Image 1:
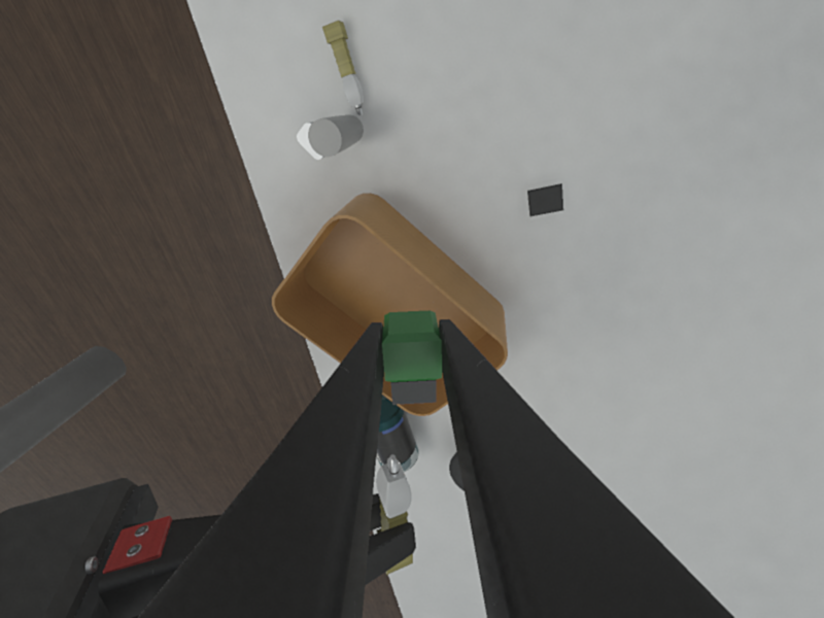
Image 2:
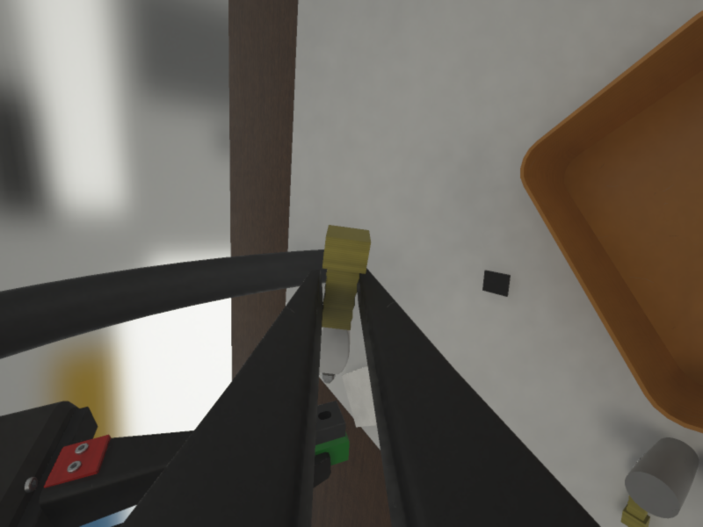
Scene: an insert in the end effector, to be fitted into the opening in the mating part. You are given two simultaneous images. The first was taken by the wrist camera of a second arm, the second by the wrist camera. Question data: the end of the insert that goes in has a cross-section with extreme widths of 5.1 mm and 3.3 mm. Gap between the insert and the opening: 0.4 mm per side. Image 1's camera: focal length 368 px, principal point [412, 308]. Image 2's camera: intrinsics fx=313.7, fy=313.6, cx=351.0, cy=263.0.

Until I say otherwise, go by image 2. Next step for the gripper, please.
Swing the insert's rear end 6 deg left, pivoting on its tip. Roll it 21 deg counterclockwise, as seen from its rear end. Shift the insert 0.9 mm left and 8.3 mm away from the camera. Then push it straight in.
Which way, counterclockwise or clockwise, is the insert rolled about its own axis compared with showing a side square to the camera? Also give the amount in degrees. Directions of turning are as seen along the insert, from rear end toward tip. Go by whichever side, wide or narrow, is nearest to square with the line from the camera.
Counterclockwise, 2 deg
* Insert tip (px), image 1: [393, 457]
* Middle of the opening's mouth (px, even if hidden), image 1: [413, 389]
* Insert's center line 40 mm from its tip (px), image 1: [394, 525]
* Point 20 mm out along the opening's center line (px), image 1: [415, 437]
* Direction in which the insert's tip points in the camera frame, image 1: [0.01, -0.87, -0.49]
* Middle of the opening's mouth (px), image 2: [324, 415]
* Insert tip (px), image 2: [327, 381]
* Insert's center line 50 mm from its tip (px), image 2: [344, 263]
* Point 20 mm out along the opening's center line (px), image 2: [325, 380]
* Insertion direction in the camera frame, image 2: [-0.04, 0.92, 0.39]
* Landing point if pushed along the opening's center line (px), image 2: [326, 431]
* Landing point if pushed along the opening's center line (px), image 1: [387, 393]
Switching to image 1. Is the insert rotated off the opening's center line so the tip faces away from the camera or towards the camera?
Towards
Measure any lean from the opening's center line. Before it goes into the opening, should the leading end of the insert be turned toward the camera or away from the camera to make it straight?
away
